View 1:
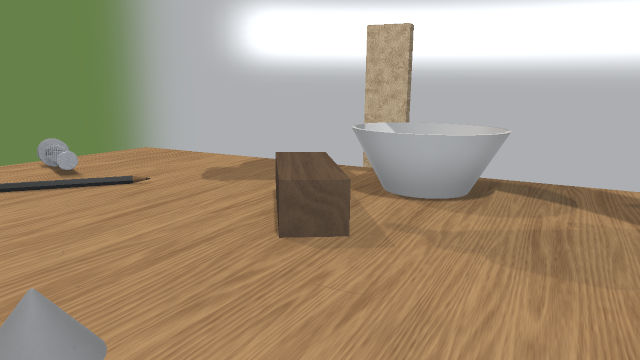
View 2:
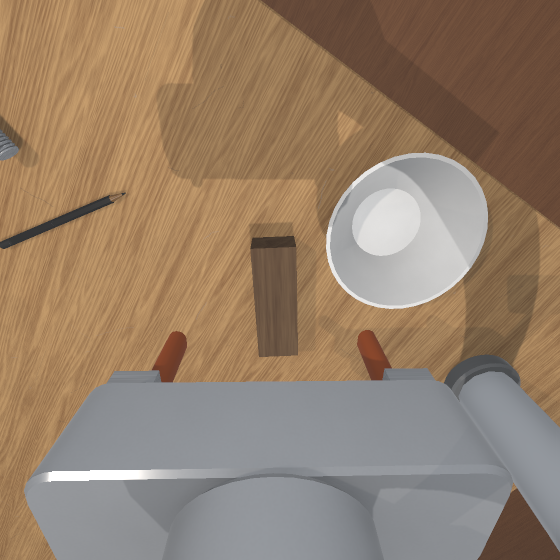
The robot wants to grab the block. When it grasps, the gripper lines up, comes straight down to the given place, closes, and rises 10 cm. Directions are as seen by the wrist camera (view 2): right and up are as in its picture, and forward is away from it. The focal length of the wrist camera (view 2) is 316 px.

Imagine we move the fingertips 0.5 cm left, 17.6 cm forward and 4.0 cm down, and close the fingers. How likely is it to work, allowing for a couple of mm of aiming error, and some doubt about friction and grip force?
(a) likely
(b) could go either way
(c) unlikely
a

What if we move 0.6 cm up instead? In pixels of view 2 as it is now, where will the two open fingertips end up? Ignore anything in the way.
[186, 331] and [357, 330]

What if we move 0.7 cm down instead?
[186, 352] and [357, 350]

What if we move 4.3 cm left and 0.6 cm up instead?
[113, 330] and [285, 329]

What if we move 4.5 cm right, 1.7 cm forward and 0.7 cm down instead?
[263, 347] and [418, 346]

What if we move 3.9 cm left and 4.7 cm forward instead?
[153, 328] and [290, 328]

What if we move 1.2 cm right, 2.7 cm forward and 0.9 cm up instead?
[216, 320] and [365, 319]

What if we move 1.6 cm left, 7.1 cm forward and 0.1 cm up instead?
[192, 323] and [316, 322]

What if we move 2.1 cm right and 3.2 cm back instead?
[211, 353] and [415, 352]
